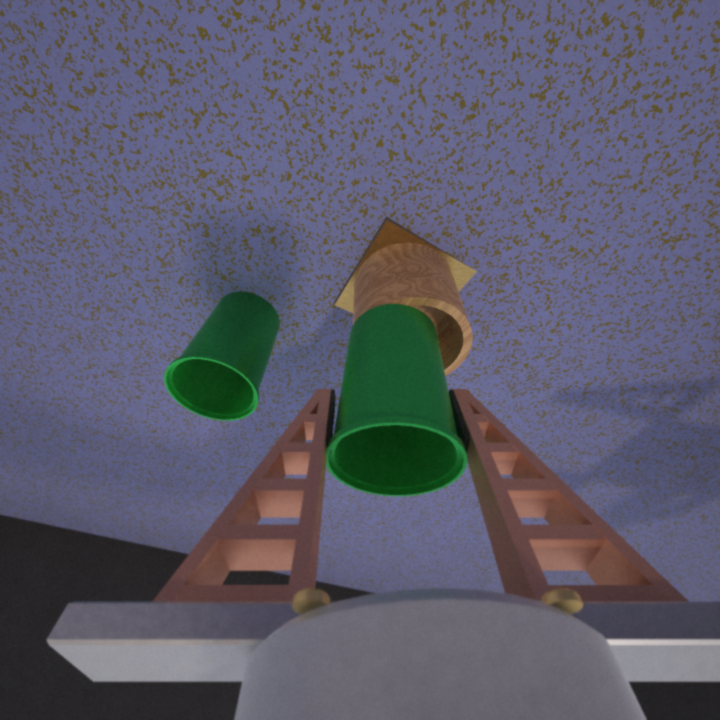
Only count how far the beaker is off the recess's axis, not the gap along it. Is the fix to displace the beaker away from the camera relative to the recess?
Yes
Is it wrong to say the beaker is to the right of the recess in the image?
Yes
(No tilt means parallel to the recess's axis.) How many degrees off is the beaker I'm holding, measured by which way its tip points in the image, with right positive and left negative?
3°
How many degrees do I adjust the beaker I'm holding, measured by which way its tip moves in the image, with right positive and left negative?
-3°
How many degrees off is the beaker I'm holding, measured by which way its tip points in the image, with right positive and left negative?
3°
